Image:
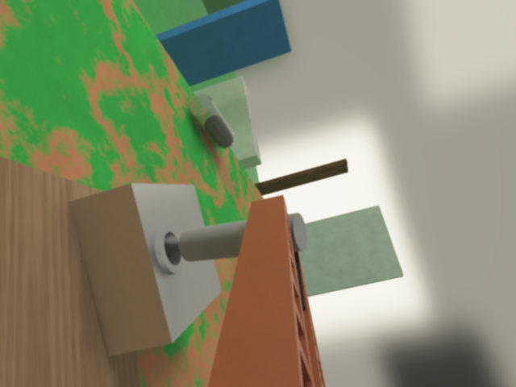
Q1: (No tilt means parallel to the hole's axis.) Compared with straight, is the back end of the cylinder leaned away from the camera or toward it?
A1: Toward the camera
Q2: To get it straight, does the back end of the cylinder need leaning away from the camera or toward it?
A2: Away from the camera
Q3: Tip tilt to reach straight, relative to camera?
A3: 15° toward the camera.
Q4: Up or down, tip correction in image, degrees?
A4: Down 6°
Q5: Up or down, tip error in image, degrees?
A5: Up 6°
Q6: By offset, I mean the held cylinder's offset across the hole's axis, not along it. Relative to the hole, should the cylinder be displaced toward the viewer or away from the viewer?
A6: Away from the viewer
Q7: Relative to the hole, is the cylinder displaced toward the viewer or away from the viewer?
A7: Toward the viewer
